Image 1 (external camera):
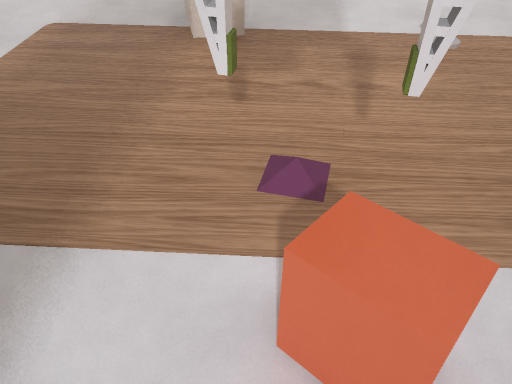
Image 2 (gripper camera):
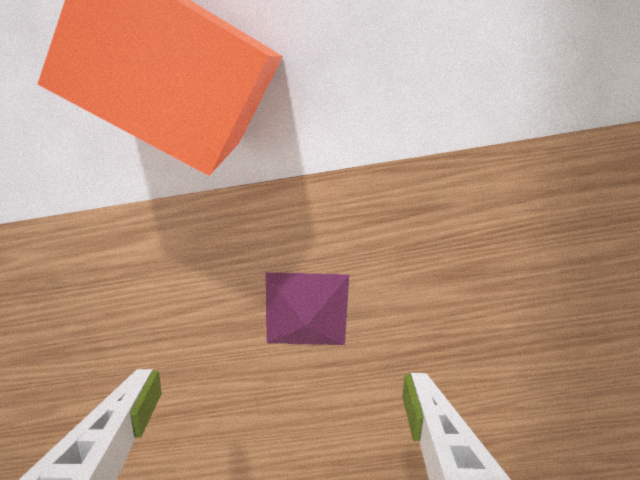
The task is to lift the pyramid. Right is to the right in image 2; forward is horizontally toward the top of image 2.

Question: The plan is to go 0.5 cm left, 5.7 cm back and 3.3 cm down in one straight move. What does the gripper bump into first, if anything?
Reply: Nothing
